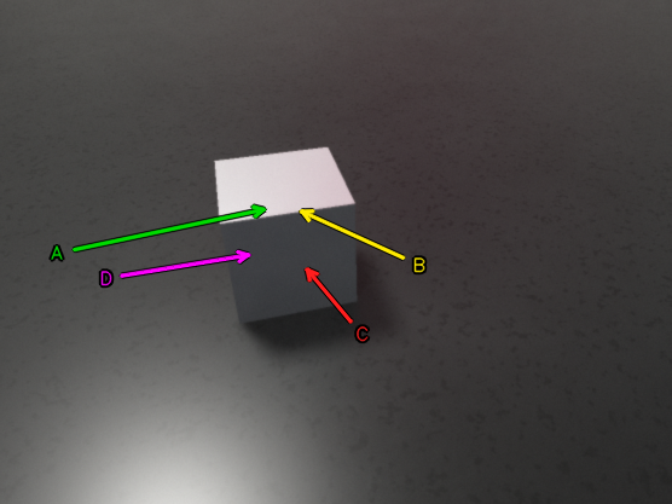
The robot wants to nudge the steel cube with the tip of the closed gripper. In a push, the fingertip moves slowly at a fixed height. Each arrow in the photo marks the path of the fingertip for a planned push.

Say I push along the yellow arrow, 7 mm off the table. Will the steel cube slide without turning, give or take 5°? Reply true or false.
false
